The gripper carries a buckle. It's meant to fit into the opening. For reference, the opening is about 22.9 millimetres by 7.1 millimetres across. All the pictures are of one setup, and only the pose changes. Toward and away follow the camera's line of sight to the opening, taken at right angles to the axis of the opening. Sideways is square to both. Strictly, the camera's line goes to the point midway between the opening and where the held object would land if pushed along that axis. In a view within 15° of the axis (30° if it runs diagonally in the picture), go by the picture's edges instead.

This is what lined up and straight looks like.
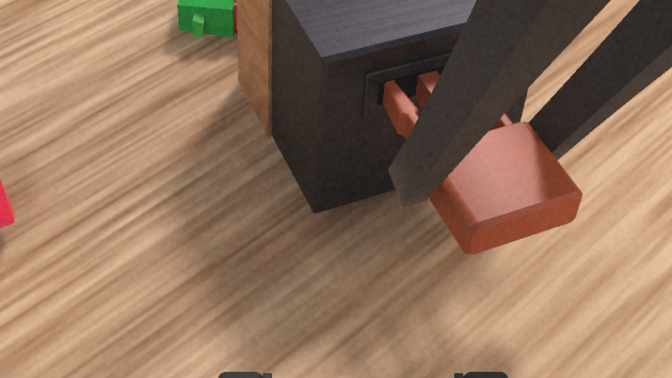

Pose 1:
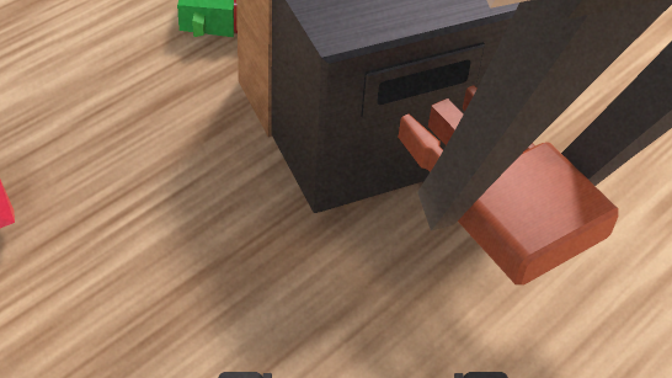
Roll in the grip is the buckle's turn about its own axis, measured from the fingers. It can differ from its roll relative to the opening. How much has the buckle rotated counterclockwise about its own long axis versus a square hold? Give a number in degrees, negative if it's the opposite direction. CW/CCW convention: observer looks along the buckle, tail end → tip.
-0.2
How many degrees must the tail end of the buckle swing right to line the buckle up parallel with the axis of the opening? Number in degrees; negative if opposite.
-7.9
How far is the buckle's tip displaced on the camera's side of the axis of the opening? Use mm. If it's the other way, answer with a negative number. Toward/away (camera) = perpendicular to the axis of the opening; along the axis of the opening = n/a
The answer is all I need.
-2.5
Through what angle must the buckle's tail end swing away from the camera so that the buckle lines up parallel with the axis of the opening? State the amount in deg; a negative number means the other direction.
-6.4

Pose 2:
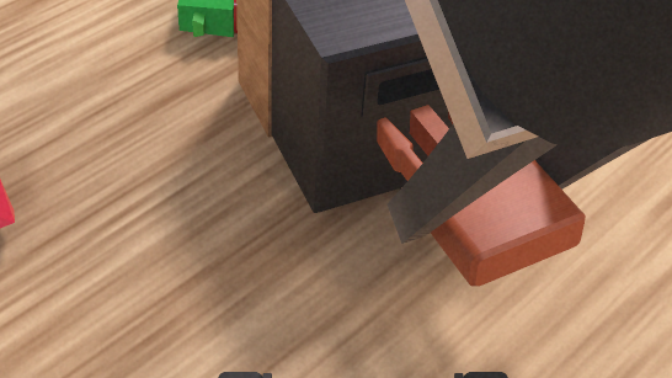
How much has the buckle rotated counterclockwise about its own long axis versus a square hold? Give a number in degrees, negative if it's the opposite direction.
0.1
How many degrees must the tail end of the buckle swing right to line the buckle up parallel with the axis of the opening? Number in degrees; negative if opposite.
-4.4
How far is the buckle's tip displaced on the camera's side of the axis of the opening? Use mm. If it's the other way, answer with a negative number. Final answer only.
-1.5
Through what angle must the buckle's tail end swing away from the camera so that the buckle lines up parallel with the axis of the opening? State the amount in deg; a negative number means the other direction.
2.4

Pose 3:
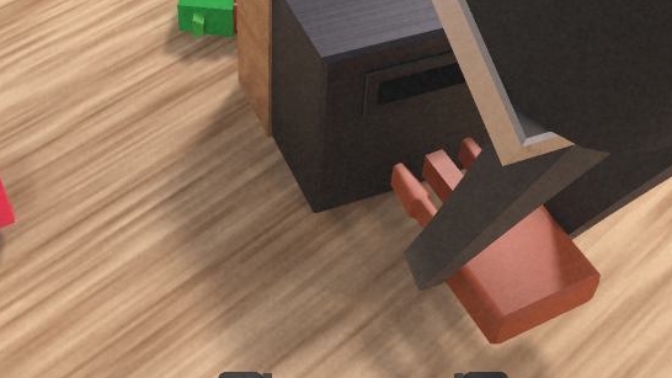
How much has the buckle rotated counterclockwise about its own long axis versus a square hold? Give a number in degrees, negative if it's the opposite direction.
-0.1
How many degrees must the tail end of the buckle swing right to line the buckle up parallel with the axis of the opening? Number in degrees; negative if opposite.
-3.6
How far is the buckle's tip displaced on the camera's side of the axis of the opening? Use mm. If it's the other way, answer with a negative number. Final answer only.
-9.2
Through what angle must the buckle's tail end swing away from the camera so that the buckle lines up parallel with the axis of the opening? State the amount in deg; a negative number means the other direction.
-4.4

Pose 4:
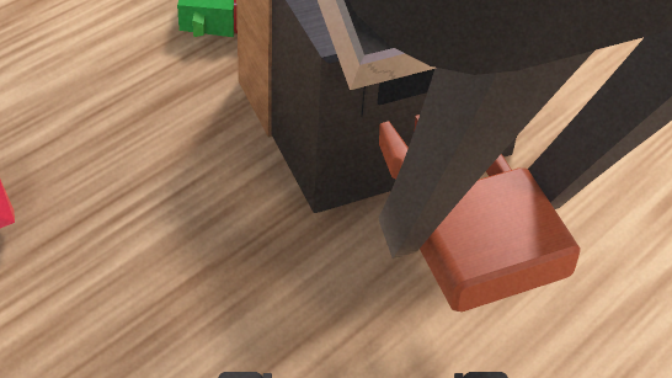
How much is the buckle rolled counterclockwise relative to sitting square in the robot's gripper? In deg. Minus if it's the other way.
0.0
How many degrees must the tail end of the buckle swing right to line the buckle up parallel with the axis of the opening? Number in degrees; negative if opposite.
2.6
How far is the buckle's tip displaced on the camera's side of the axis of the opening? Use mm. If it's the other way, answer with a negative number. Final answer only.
3.7
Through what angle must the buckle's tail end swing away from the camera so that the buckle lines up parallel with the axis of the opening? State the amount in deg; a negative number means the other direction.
1.4

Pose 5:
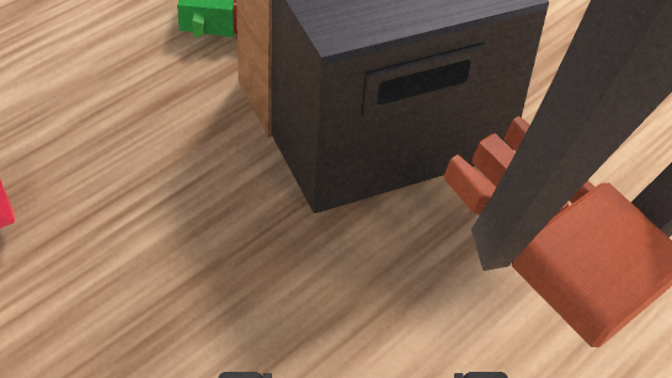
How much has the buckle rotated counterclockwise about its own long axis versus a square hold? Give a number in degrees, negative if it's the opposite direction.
-3.1
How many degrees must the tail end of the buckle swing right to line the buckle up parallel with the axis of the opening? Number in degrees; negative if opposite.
-9.8
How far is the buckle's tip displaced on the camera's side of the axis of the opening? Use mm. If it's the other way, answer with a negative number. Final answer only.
5.7
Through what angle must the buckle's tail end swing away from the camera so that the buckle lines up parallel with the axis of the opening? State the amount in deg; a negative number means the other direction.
-16.6

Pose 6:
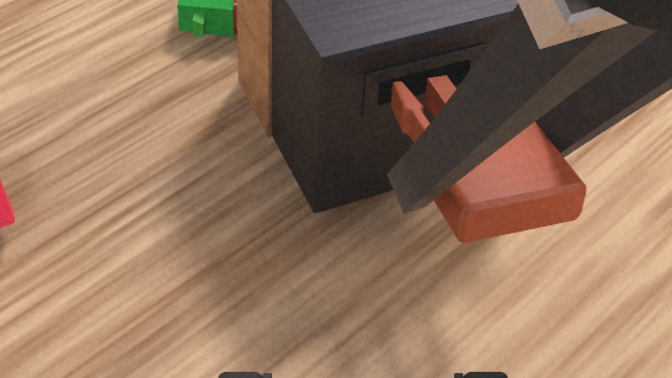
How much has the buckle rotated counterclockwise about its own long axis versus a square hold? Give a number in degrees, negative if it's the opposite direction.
-3.1
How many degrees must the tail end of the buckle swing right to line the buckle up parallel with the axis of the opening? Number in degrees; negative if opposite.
0.2
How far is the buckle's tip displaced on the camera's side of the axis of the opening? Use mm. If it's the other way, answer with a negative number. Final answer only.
1.6
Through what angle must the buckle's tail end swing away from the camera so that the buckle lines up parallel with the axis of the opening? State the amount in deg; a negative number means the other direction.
10.3

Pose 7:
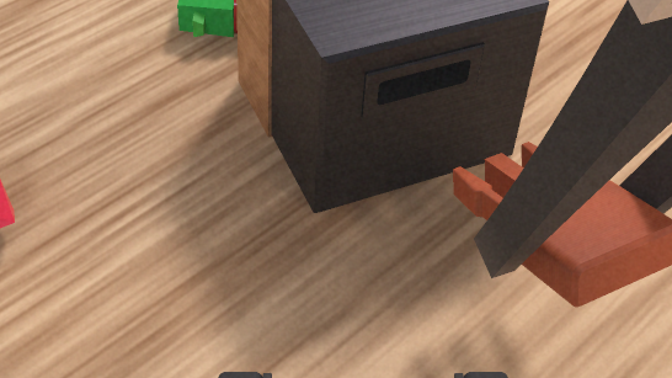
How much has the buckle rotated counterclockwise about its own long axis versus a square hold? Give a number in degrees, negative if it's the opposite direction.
0.7
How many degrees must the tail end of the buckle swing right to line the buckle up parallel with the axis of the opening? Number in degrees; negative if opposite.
-13.3
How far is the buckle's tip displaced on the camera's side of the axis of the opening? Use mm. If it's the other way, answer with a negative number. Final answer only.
-10.7
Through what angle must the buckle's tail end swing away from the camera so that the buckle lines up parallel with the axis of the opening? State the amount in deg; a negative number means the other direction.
13.7
